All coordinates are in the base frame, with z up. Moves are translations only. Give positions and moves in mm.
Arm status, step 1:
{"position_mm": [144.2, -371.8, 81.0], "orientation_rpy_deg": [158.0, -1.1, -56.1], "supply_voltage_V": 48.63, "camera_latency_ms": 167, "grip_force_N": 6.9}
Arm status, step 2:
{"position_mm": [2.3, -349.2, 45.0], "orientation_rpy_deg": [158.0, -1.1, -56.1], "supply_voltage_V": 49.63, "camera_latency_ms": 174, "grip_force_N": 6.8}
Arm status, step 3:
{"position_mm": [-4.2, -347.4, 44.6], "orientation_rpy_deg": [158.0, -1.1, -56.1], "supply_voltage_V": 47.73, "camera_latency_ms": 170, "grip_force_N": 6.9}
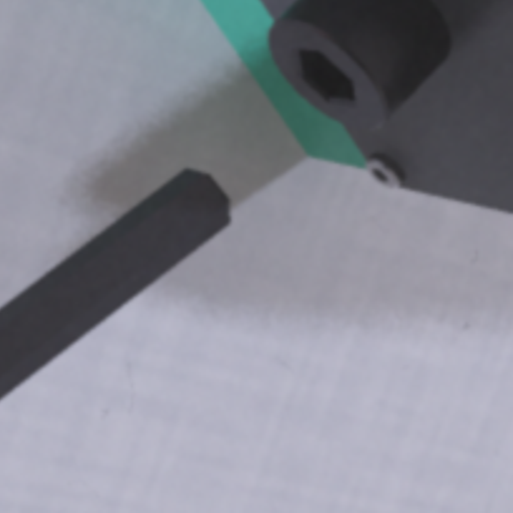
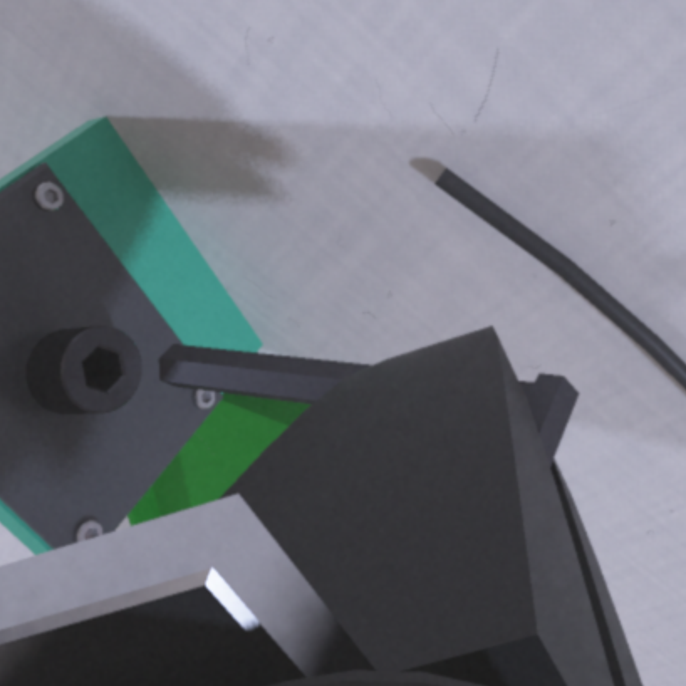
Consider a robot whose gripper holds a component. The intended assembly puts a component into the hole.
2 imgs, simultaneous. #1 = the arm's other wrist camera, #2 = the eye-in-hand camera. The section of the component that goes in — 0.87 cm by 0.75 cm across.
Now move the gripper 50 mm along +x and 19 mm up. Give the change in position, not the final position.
[50.0, 0.0, 19.0]
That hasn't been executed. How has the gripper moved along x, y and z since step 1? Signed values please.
[-148.4, 24.4, -36.4]
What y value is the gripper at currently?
-347.4 mm
